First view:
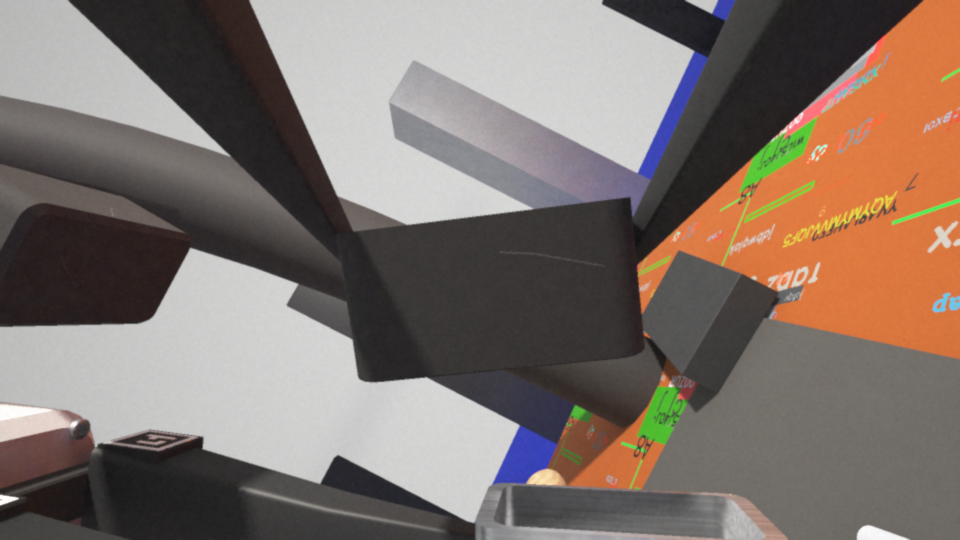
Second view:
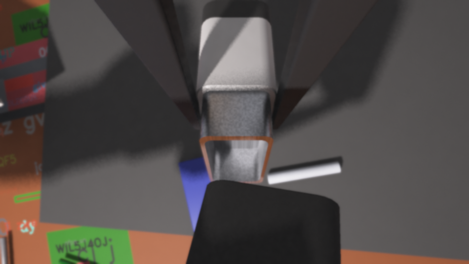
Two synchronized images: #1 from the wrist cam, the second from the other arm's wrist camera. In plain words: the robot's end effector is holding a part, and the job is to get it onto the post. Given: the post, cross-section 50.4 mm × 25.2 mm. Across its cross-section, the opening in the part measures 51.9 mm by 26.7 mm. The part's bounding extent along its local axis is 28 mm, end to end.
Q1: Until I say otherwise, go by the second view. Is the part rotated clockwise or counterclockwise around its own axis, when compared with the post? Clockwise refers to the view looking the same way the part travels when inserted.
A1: counterclockwise

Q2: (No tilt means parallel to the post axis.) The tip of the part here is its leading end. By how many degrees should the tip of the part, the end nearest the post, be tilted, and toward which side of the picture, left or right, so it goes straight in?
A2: 11° to the left

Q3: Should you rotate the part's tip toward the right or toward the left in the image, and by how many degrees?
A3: Toward the left, 11°

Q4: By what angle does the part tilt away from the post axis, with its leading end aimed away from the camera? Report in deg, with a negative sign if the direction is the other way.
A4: 7

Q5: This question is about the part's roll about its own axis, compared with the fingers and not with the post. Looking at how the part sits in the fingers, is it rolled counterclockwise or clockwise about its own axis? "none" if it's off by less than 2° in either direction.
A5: clockwise

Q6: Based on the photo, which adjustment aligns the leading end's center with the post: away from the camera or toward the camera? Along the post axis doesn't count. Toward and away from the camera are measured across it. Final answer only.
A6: away

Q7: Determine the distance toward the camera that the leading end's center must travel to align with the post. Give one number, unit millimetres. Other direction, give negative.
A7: -22.3

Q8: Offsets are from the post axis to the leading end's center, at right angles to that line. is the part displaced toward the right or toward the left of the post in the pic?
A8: toward the right

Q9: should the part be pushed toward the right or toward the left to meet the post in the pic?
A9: toward the left
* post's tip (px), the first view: (619, 509)
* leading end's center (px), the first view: (501, 350)
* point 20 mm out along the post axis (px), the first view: (618, 397)
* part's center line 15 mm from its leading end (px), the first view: (492, 278)
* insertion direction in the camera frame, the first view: [-0.01, 1.00, -0.07]
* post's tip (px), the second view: (236, 164)
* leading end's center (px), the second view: (265, 225)
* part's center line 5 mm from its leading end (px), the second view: (263, 243)
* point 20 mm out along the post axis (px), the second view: (236, 214)
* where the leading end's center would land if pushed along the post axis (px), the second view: (261, 139)
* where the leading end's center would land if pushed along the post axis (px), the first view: (500, 488)

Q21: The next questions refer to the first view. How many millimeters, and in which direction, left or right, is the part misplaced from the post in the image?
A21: 22.7 mm, left

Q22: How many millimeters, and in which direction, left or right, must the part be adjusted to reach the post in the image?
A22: 22.7 mm, right
